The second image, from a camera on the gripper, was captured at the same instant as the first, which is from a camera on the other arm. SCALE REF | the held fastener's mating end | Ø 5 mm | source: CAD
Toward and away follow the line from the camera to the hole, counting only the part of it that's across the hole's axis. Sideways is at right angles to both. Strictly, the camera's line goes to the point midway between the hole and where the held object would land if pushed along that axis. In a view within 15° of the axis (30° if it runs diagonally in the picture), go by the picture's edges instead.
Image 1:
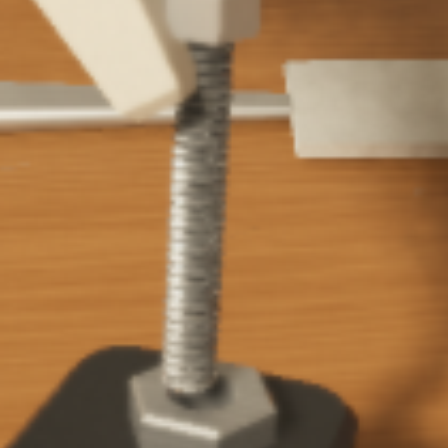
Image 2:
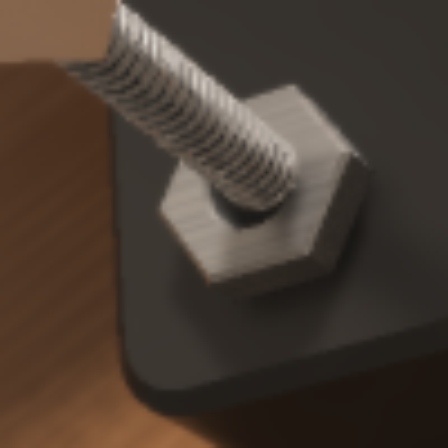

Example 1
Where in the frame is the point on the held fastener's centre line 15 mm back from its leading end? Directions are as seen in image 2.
(139,73)
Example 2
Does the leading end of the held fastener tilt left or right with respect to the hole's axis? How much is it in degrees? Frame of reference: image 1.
0.0°
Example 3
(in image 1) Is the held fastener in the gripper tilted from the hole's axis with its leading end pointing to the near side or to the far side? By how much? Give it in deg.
0.0°
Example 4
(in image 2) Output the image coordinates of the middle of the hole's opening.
(248,180)
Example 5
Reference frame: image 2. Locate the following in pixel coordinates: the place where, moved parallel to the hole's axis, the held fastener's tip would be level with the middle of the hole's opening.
(269,179)
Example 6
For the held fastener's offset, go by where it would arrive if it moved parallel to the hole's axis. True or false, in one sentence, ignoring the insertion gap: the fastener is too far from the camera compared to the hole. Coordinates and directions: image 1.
True, it is too far from the camera.
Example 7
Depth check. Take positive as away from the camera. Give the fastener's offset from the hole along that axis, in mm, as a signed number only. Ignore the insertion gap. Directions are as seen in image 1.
+0.8
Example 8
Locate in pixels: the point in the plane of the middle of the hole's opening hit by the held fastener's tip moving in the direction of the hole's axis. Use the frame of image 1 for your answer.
(188,385)
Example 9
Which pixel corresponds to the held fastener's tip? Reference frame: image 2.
(264,175)
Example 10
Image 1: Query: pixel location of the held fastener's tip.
(189,379)
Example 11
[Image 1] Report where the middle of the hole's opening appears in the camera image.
(202,391)
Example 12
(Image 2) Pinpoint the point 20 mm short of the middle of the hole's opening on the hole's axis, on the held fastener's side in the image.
(75,42)
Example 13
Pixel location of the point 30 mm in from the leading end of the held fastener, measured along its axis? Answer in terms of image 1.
(205,62)
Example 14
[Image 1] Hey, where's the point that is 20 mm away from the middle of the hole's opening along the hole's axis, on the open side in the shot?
(214,184)
